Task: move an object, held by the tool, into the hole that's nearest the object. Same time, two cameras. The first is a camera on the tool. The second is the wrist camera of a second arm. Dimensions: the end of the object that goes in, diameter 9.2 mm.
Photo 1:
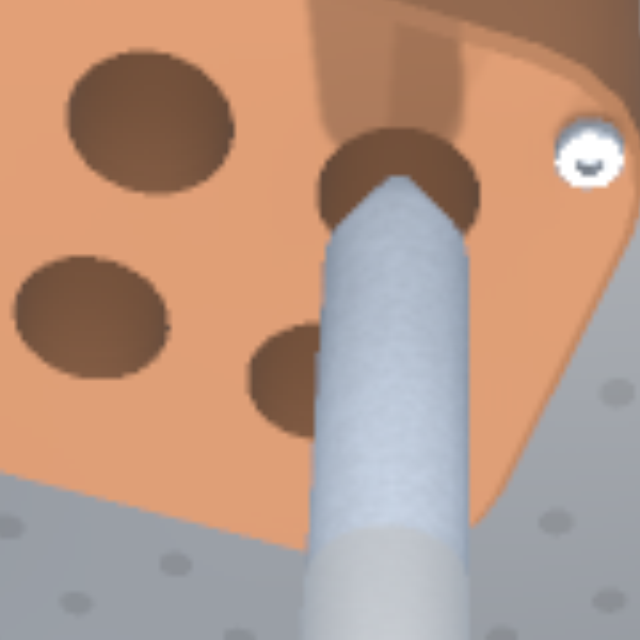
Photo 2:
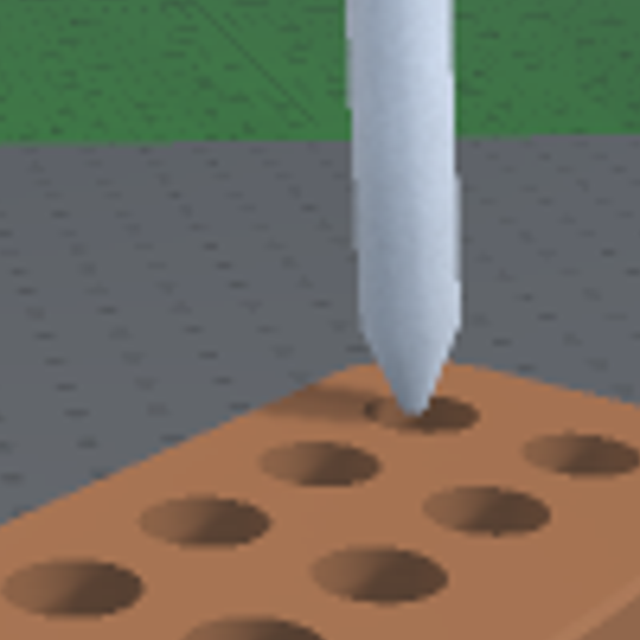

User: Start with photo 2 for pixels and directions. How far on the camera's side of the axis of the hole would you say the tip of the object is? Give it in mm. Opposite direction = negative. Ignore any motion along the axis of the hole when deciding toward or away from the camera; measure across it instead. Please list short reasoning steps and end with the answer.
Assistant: Photo 2: tip at (413,409), hole at (420,413)
Photo 1: tip at (398,190), hole at (398,197)
Let g be the gap along the axis, d the offset away from photo 2's camera, and s the offset to the right in photo 2
s ≈ -0.7 mm
In photo 2 it looks 0.3 mm out along the axis: 0.94 g + 0.34 d = 0.3
In photo 1 it looks 0.0 mm across the axis (right is positive): 0.97 d + 0.26 s = 0.0
Solving: g = 0.3 mm, d = 0.2 mm
Final answer: -0.2
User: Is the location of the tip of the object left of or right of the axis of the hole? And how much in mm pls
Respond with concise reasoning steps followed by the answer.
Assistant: Tip at (413,409), hole at (420,413)
Gap along the axis ≈ 0.3 mm
Pushed straight in, it lands at (413,412)
Its miss has a component of 7.5 px left
Scale that way ≈ 10.78 px/mm
Offset = 7.5 / 10.78 = 0.7 mm
Final answer: left, 0.7 mm
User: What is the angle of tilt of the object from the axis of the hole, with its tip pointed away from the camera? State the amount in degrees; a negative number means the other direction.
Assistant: -2
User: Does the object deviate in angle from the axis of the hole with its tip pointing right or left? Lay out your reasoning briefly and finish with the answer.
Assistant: Tip at (413,409)
30 mm back along its center line: (401,85)
If it were straight, that would be at (431,88)
The difference has a component of 31.1 px left
At about 11.34 px/mm, that's 31.1 / 11.34 = 2.7 mm
Its back end leans asin(2.7 / 30) = 5° that way, so its tip points right
Final answer: right
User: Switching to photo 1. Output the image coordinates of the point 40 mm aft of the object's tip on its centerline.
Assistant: (386,592)
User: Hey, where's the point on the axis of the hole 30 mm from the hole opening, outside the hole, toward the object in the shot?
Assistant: (378,523)
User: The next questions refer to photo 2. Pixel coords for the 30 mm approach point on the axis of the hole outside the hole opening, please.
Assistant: (439,92)
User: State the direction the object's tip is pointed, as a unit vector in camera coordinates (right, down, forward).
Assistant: [0.05, 0.94, 0.34]
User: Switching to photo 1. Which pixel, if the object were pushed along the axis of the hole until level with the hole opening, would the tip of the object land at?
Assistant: (398,188)
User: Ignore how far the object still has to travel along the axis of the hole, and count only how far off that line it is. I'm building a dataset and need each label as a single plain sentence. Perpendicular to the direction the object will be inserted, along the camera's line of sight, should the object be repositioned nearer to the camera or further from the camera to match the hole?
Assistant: It should be repositioned further from the camera.
